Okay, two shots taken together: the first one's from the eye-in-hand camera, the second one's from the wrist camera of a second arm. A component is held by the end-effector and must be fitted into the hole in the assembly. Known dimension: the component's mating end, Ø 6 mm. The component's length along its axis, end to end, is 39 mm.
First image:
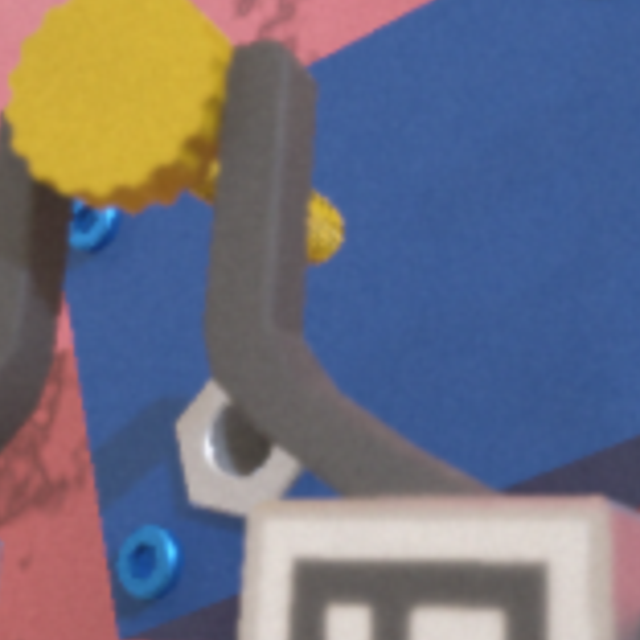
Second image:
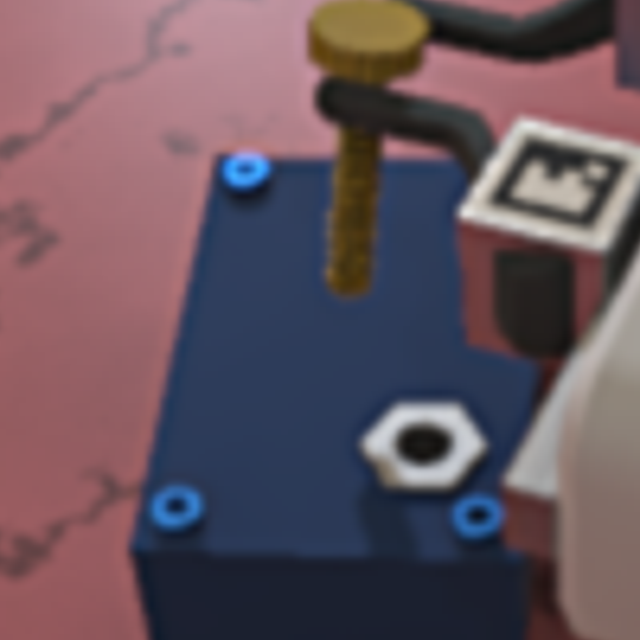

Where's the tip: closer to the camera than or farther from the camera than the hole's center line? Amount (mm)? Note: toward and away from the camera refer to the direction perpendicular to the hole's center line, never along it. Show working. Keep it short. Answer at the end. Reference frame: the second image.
The second image: tip at [349, 286], hole at [423, 443]
The first image: tip at [313, 233], hole at [240, 437]
Let g be the gap along the axis, d the offset away from the second image's camera, and s the offset to the right in the second image
s ≈ -7.7 mm
In the second image it looks 20.8 mm out along the axis: 0.68 g + 0.73 d + 0.01 s = 20.8
In the first image it looks -0.9 mm out along the axis: 0.56 g - 0.6 d - 0.57 s = -0.9
Solving: g = 10.6 mm, d = 18.7 mm
Answer: farther, 18.7 mm

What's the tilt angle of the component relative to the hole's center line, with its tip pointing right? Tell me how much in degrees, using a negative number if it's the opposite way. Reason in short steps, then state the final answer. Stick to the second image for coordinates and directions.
Tip at [349, 286]
30 mm back along its center line: [363, 85]
If it were straight, that would be at [330, 104]
The difference has a component of 34.3 px right
At about 8.26 px/mm, that's 34.3 / 8.26 = 4.2 mm
Its tail end leans asin(4.2 / 30) = 8° that way, so its tip points left
Answer: -8

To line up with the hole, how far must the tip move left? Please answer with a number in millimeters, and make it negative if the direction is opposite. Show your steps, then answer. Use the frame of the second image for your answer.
Tip at [349, 286], hole at [423, 443]
Gap along the axis ≈ 10.7 mm
Pushed straight in, it lands at [355, 345]
Its miss has a component of 60.0 px left
Scale that way ≈ 7.78 px/mm
Offset = 60.0 / 7.78 = 7.7 mm
Answer: -7.7

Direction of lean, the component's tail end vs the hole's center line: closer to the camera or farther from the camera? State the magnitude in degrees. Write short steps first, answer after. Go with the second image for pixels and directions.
Tip at [349, 286]
30 mm back along its center line: [363, 85]
If it were straight, that would be at [330, 104]
The difference has a component of 19.4 px farther from the camera
At about 5.12 px/mm, that's 19.4 / 5.12 = 3.8 mm
Its tail end leans asin(3.8 / 30) = 7° that way, so its tip points closer to the camera
Answer: farther, 7 degrees
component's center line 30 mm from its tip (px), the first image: [168, 126]
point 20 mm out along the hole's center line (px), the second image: [415, 329]
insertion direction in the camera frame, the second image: [0.08, 0.79, 0.61]
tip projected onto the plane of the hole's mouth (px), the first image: [368, 265]
